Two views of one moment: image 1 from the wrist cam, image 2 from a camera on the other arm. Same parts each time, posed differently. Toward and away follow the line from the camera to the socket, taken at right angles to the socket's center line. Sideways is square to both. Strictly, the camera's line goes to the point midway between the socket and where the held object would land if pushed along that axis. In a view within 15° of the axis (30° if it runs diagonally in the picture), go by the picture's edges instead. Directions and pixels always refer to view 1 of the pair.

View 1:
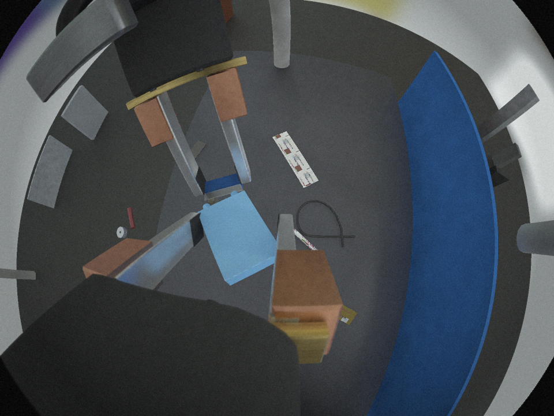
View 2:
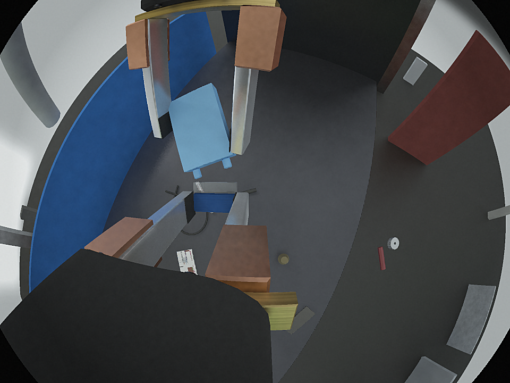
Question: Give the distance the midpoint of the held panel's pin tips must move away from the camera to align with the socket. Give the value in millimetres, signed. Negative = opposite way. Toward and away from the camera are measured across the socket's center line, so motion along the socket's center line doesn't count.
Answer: 9.3

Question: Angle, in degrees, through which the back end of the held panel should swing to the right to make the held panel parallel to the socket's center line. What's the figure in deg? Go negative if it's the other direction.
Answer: -17
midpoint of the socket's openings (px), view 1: (224, 199)

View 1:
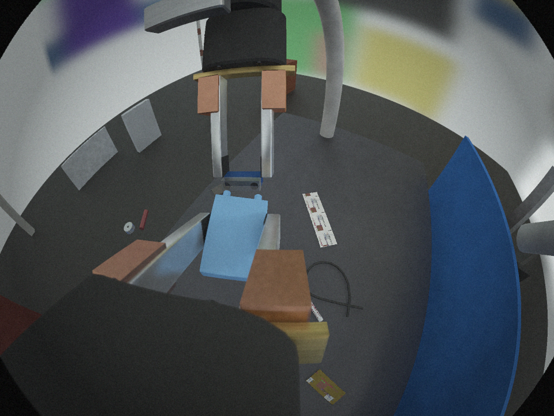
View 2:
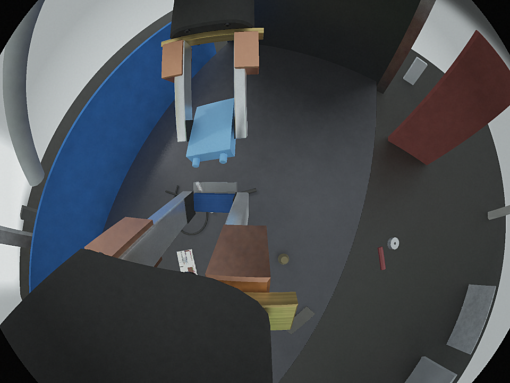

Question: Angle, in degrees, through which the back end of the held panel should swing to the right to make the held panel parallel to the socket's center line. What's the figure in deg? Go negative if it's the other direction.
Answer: -13
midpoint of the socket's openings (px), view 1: (239, 185)
